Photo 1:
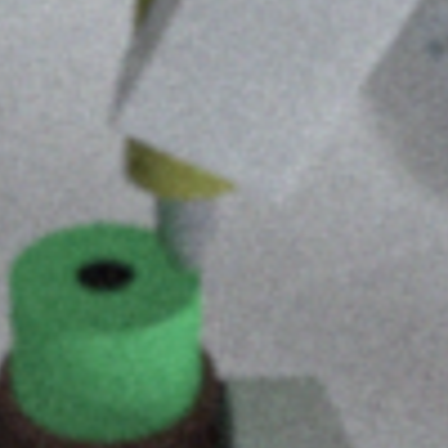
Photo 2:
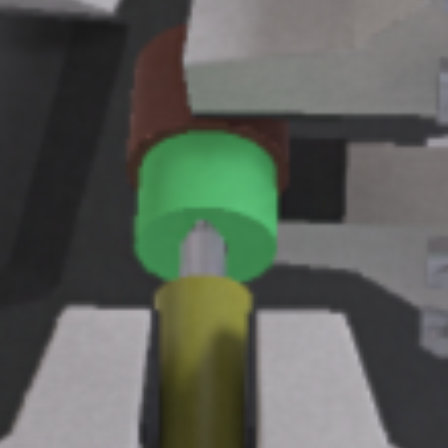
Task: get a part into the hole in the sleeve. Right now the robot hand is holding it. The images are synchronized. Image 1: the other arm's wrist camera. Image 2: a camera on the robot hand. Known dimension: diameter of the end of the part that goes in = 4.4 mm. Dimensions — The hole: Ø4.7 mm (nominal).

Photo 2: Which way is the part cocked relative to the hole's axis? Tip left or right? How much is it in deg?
1° left

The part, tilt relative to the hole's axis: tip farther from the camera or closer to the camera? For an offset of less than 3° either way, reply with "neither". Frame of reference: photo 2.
neither

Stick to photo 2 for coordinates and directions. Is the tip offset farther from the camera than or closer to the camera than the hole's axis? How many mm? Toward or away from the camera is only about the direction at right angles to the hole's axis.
5.8 mm closer

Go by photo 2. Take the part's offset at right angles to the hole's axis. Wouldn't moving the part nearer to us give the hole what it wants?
No
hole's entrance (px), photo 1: (105, 275)
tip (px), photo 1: (184, 264)
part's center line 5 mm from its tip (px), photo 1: (185, 207)
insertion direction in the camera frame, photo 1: [0.00, 0.89, 0.46]
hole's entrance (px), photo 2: (206, 248)
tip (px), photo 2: (203, 225)
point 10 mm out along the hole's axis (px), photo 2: (203, 335)
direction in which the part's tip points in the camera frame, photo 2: [0.01, -0.75, 0.66]
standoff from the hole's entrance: 1.2 mm
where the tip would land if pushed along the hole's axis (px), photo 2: (203, 215)
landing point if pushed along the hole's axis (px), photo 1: (183, 278)
